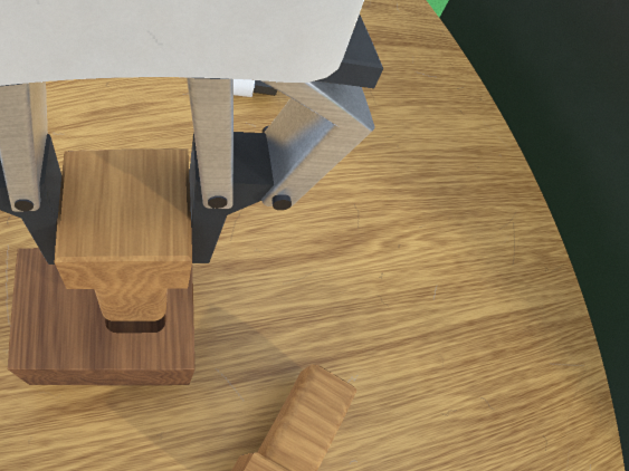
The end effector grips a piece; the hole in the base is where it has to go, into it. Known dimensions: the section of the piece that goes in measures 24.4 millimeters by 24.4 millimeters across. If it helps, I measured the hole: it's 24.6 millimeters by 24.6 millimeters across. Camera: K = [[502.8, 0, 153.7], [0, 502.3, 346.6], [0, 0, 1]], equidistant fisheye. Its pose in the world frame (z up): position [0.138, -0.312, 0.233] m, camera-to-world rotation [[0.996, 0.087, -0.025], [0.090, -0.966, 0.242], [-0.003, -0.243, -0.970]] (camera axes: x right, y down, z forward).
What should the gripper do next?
It's lined up and straight, so slide it straight in.

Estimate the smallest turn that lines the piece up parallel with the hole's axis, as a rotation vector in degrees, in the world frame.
[0, 0, 0]

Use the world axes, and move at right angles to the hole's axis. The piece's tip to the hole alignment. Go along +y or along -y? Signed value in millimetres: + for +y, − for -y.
0

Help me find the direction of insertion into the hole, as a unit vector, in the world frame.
[0.00, 0.00, -1.00]
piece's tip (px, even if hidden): [134, 290]
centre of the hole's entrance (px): [135, 304]
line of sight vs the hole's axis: 19°
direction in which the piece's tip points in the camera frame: [0.00, 0.24, 0.97]
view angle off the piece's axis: 21°
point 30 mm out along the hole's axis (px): [132, 276]
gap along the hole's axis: 15 mm
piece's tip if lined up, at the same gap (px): [133, 290]
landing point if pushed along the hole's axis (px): [135, 304]
